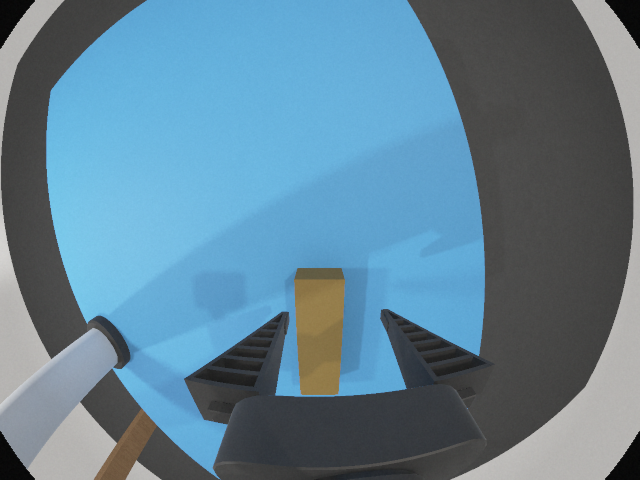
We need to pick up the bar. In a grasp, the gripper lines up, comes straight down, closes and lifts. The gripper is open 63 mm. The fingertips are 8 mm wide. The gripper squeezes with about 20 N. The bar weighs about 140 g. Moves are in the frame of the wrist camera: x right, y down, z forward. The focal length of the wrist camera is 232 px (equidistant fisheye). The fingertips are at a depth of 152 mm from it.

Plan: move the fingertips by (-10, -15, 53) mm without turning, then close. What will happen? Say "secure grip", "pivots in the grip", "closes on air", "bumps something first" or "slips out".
secure grip

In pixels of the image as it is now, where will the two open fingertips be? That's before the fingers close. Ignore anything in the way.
(285, 281) and (355, 280)
